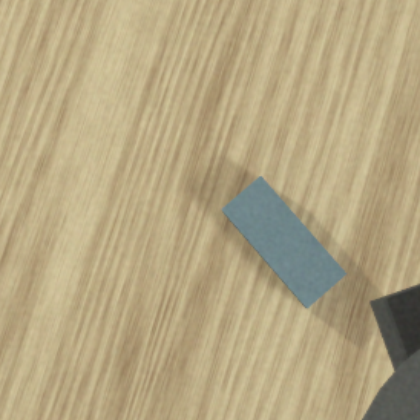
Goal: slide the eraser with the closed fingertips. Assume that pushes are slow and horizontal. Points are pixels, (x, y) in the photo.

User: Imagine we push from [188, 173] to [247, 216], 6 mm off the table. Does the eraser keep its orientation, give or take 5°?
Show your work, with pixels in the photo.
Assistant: In the photo, it goes mostly right.
The center of mass is at [283, 242].
The push's line passes through the center of mass.
Pushing right, through the center of mass, slides it with almost no turn.
Answer: Yes
